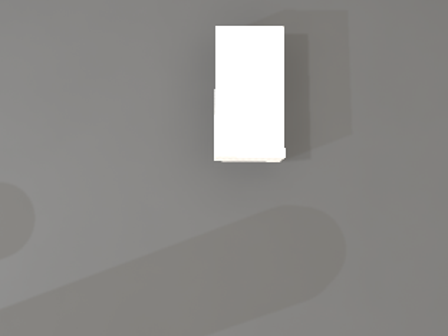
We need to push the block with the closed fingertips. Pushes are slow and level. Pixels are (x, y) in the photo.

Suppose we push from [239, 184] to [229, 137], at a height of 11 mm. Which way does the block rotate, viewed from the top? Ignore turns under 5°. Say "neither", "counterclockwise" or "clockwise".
clockwise

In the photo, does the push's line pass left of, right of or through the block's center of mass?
Left of it

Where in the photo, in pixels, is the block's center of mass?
[248, 94]
